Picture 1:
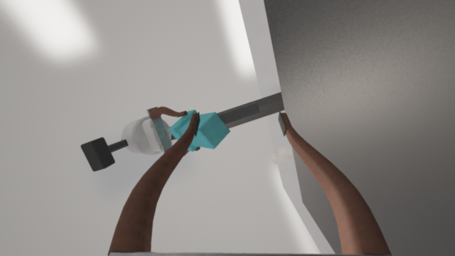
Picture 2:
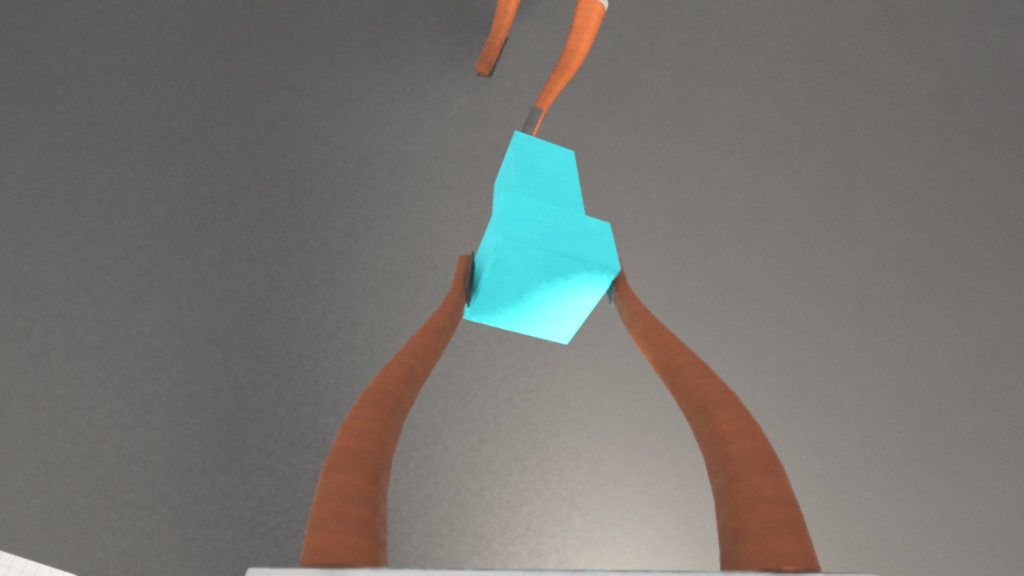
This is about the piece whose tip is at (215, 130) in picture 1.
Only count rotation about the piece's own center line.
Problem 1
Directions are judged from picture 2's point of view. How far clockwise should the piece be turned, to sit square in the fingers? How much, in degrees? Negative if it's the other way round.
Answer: -21.3
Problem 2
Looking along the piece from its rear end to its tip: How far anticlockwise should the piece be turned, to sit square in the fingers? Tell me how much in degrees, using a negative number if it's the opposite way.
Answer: 21.3
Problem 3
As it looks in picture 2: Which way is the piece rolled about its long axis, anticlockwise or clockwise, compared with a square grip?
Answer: clockwise
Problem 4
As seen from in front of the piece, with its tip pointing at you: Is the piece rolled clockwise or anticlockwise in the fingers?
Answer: anticlockwise
